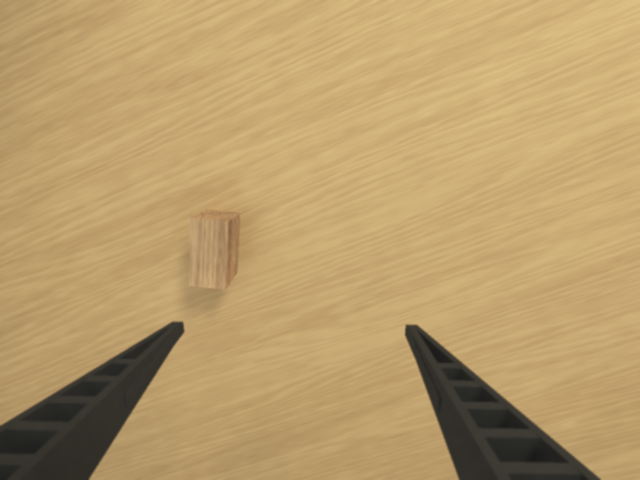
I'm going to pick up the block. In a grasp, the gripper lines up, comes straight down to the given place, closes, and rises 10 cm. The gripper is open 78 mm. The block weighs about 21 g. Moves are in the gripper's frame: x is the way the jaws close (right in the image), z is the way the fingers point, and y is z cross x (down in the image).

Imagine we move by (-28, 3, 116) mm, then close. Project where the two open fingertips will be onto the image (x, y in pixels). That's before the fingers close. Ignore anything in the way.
(213, 242) and (324, 243)

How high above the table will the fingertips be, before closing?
14 mm

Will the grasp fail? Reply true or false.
true
